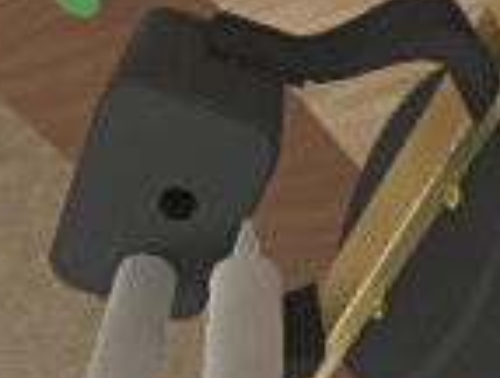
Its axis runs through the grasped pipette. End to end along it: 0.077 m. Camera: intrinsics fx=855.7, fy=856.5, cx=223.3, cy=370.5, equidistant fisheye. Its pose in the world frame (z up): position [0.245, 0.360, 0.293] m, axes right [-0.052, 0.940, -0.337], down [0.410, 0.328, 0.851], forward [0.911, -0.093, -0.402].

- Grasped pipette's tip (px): (247, 221)
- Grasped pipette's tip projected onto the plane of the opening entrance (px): (248, 212)

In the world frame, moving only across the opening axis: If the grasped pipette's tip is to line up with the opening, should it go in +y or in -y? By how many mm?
13 mm -y
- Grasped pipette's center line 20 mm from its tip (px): (245, 291)

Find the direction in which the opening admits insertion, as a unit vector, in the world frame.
[0.35, -0.20, -0.91]

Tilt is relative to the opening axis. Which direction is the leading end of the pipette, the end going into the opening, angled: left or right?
left

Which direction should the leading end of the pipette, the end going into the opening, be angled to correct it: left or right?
right
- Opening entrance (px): (177, 204)
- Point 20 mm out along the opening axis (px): (160, 271)
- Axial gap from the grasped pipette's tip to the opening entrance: 3 mm
